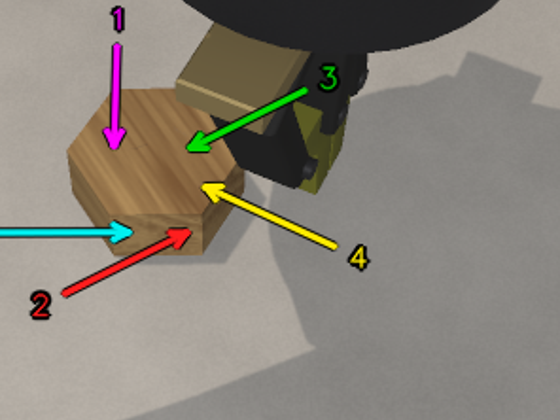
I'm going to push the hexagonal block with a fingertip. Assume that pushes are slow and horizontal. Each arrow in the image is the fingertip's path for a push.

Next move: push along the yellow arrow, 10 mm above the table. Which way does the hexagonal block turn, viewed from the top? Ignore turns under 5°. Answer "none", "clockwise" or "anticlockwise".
none
